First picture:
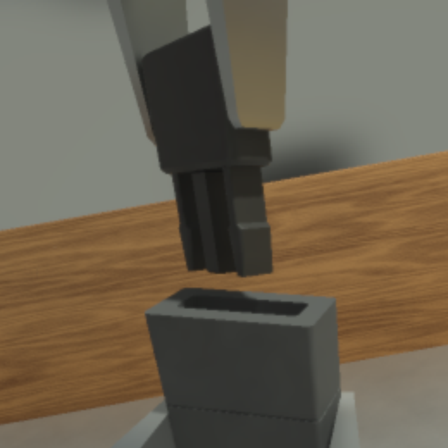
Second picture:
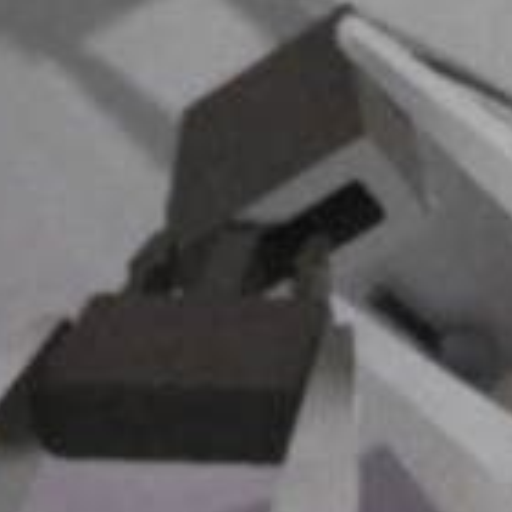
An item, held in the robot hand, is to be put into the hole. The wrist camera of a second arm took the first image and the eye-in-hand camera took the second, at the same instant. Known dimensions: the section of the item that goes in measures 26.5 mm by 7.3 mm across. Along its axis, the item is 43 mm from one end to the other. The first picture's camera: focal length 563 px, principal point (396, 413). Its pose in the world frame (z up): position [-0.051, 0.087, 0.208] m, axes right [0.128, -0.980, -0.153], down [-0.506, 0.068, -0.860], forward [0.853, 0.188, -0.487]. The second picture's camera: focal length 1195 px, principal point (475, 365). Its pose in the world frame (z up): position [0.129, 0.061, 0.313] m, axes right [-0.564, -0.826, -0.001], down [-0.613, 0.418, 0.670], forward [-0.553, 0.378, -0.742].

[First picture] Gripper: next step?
Swing the item's rear end 10 degrees toward the viewer, pivoting on its leading end. Turn it 33 degrees anticlockwise, as seen from its rear end. Shift the item 2 mm to the right and 7 mm toward the viewer. Then guide it straight in.
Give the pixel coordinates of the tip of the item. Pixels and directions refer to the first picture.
(228, 271)
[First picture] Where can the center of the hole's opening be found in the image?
(243, 305)
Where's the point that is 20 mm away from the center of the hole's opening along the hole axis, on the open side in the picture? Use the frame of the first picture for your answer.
(229, 206)
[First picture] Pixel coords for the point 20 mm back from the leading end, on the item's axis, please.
(214, 172)
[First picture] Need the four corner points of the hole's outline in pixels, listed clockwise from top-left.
(174, 307), (193, 294), (310, 303), (297, 316)
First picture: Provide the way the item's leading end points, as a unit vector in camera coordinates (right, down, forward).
[0.04, 0.93, 0.36]
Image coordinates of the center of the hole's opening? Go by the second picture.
(295, 245)
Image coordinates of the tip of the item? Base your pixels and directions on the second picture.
(243, 256)
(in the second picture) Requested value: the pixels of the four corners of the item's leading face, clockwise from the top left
(154, 229), (328, 234), (330, 282), (160, 277)
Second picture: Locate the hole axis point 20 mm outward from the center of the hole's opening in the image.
(297, 324)
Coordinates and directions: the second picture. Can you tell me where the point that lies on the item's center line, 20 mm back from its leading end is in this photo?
(214, 327)
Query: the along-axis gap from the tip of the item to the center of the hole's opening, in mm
5
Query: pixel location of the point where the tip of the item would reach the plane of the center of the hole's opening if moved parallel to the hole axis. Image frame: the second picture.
(244, 236)
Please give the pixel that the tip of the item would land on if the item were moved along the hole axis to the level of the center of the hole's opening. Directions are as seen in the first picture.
(232, 295)
